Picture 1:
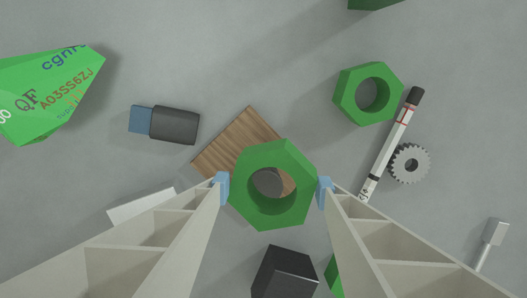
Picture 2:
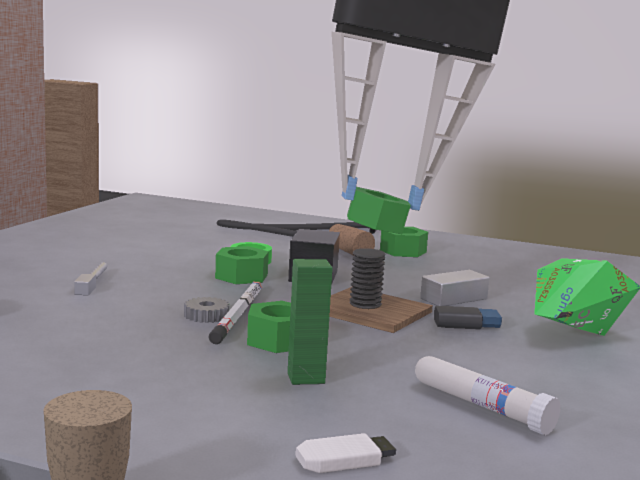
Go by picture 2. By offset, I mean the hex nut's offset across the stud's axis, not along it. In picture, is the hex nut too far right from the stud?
Yes
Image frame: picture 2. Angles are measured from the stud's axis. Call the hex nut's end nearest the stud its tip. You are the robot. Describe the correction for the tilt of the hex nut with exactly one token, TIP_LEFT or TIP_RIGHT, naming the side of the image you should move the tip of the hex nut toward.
TIP_RIGHT
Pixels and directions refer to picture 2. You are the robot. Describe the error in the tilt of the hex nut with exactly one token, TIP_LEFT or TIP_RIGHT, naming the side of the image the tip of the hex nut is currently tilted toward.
TIP_LEFT
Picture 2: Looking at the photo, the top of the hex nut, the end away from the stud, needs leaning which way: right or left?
left
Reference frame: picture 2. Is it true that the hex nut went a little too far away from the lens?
No
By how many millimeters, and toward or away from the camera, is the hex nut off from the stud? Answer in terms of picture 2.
16.8 mm toward the camera.
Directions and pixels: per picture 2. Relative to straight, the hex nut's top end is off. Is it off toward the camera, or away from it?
away
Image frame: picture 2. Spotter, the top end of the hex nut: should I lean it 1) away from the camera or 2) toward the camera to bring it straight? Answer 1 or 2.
2
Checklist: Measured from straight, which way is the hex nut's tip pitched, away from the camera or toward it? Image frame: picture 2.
The tip is pitched 3.5° toward the camera.
